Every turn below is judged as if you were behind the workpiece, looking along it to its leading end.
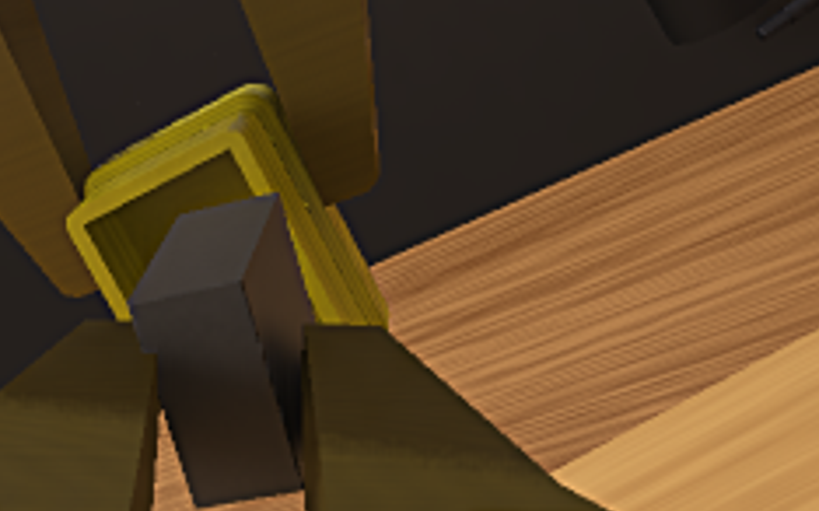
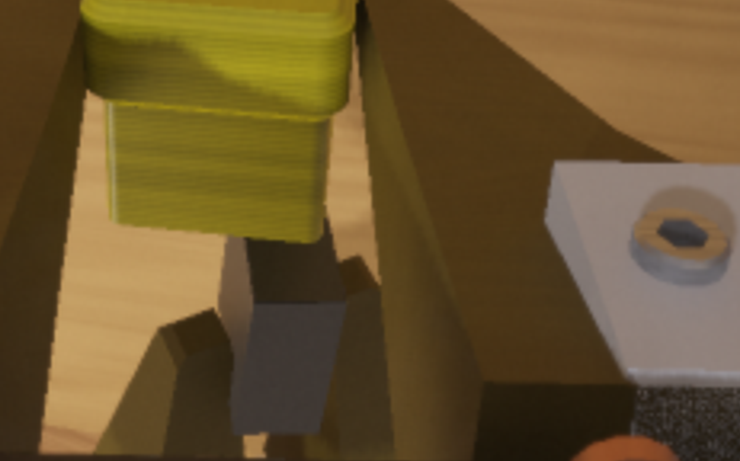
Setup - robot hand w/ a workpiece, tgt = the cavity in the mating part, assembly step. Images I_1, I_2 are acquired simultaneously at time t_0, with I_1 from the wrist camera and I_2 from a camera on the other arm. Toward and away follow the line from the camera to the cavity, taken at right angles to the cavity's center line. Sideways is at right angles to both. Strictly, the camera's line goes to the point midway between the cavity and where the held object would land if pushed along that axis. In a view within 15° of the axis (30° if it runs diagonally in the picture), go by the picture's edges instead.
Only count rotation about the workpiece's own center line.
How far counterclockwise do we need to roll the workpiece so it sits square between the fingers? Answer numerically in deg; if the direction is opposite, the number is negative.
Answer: -17
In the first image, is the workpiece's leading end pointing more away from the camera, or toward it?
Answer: Away
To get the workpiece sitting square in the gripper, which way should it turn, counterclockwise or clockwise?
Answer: Clockwise
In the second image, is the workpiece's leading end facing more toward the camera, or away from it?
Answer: Toward
